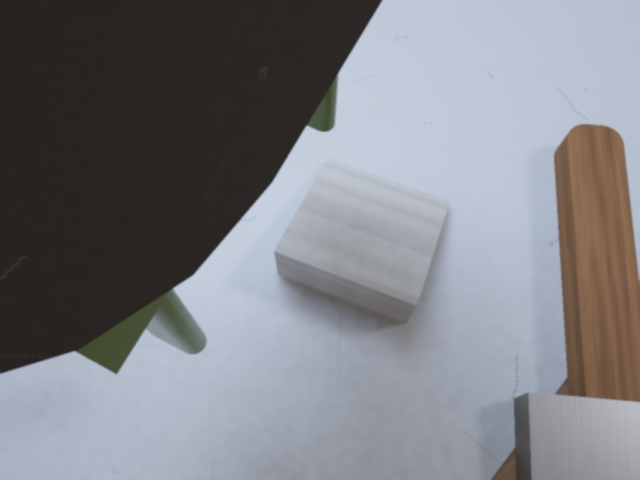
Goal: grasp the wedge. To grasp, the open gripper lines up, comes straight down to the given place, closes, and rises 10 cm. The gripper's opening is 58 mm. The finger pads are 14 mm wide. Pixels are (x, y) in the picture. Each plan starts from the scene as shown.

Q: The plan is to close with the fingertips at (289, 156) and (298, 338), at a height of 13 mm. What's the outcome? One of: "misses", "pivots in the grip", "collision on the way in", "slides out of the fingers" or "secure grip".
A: slides out of the fingers

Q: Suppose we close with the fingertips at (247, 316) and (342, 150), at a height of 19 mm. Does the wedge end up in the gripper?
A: No

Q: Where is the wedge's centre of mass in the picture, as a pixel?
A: (360, 245)
